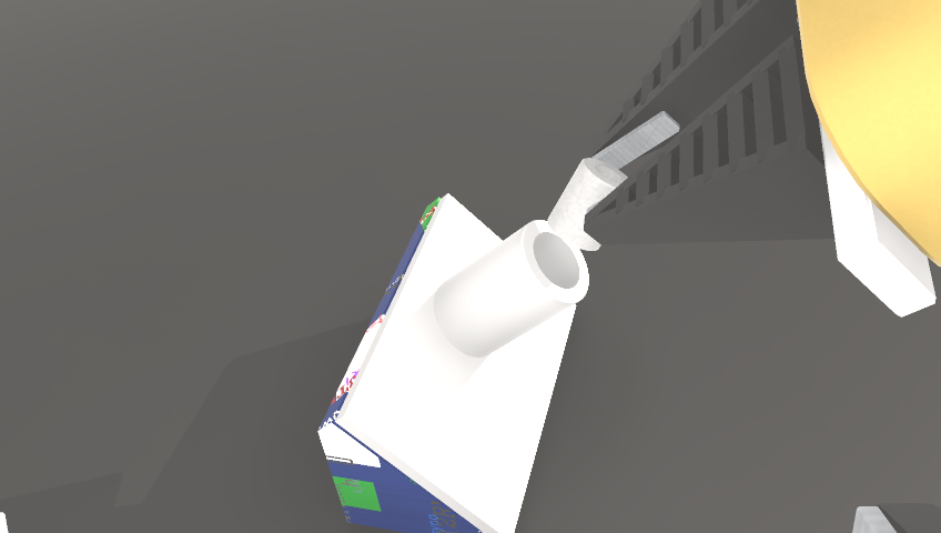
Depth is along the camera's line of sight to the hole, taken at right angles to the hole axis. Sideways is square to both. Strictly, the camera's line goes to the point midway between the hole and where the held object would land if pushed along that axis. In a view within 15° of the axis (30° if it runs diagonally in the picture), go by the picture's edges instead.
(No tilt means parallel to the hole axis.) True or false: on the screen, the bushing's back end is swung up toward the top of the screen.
True
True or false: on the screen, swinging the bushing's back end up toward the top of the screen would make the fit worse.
True
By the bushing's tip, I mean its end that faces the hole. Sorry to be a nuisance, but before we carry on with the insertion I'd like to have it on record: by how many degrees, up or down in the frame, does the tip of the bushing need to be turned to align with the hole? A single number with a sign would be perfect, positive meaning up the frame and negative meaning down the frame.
+24°
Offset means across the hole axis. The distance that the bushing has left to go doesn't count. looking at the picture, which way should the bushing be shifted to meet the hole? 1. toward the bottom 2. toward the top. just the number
1
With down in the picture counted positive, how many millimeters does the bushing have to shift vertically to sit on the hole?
3.0 mm
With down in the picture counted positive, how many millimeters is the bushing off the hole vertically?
-3.0 mm
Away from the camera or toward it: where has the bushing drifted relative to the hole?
Toward it
